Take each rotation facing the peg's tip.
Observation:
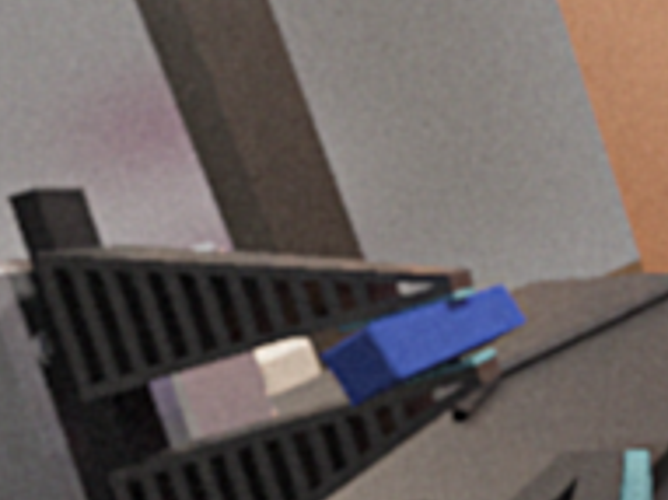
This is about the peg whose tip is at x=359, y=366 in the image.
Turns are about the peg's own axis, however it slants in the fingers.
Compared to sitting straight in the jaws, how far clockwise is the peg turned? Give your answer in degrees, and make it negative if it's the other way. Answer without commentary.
-15

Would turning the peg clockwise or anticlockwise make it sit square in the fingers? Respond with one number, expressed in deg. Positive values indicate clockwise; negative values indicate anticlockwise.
15
